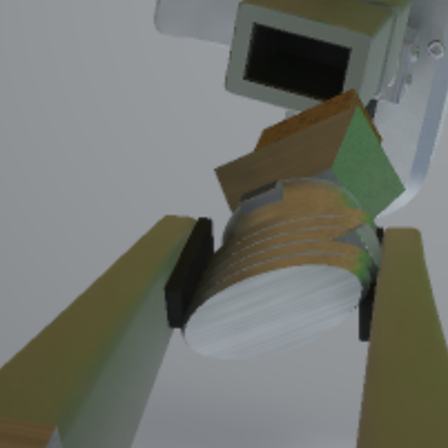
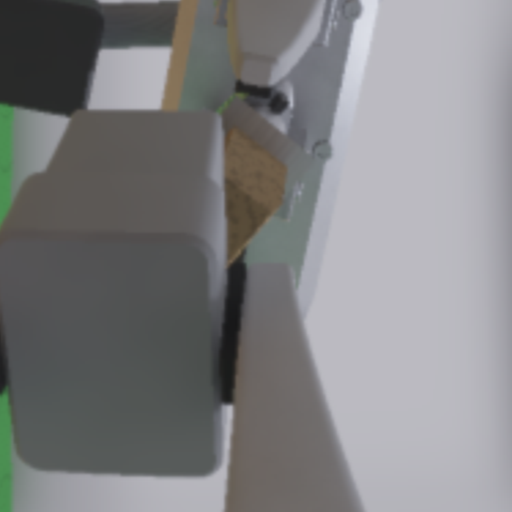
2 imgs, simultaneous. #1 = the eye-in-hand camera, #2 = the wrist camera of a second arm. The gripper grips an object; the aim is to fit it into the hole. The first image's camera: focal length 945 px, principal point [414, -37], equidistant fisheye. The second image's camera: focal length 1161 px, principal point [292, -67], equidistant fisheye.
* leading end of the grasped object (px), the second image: [211, 233]
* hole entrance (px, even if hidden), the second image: [150, 205]
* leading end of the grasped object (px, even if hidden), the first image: [323, 128]
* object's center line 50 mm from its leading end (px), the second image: [240, 139]
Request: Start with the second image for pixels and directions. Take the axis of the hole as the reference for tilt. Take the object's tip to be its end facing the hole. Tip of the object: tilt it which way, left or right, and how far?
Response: 3° to the right
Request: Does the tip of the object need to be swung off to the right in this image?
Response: Yes.
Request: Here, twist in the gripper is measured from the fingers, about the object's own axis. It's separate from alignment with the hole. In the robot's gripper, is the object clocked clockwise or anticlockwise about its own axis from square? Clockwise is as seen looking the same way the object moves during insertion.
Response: anticlockwise
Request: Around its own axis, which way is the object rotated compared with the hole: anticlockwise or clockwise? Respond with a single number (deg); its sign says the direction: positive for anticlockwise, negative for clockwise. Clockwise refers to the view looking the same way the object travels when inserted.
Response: 39
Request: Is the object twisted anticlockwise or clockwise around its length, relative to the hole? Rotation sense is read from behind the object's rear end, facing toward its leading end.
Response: anticlockwise
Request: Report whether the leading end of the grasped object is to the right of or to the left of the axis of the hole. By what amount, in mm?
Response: right, 8.3 mm
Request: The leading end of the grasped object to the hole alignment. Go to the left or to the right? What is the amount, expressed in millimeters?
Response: left, 8.3 mm
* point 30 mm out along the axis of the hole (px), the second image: [173, 116]
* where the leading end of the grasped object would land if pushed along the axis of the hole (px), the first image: [337, 110]
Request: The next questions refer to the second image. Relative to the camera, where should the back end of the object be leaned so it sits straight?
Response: Toward the camera
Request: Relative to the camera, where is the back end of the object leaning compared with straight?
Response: Away from the camera
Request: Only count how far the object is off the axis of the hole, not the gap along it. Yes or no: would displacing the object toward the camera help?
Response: Yes
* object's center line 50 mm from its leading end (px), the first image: [279, 282]
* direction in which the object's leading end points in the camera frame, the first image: [0.02, -0.22, 0.98]
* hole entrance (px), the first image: [296, 64]
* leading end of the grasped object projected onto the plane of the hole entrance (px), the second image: [206, 270]
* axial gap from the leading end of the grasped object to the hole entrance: 10.1 mm
